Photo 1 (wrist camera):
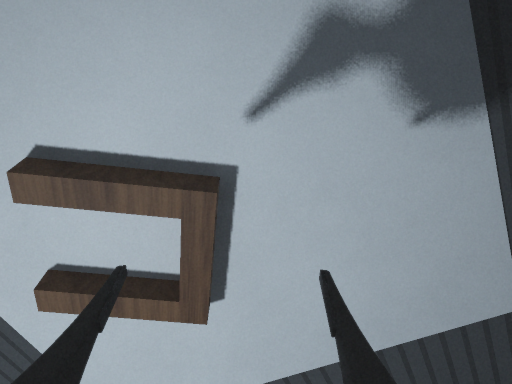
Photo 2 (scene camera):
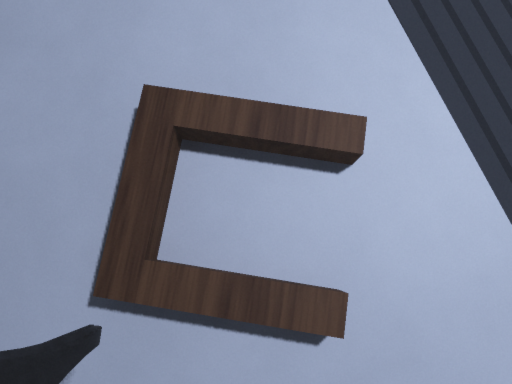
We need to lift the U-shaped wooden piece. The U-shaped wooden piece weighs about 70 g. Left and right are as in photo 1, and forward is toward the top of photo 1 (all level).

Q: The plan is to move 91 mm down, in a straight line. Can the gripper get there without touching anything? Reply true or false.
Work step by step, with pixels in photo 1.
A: Path of the gripper's tip: (223, 271) to (234, 172)
Height above the table: 86 mm to -5 mm
After 67 mm, a finger hits the U-shaped wooden piece at (161, 187).
Answer: false

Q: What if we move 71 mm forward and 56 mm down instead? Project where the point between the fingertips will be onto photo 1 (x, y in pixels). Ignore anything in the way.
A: (226, 63)

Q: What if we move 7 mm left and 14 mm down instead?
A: (209, 250)

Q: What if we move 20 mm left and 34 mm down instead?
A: (188, 224)

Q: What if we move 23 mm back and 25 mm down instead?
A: (229, 273)
